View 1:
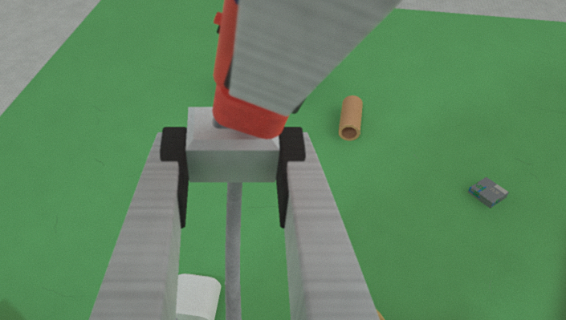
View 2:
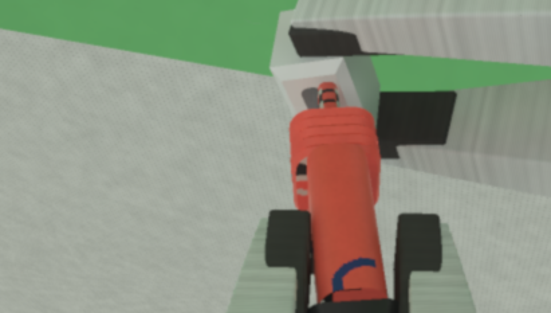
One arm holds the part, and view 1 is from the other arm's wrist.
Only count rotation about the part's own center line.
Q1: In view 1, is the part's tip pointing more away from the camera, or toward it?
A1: away
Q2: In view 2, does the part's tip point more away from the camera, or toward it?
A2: away
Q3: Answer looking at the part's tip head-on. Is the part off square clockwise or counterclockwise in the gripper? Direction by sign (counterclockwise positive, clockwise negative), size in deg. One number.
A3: -1
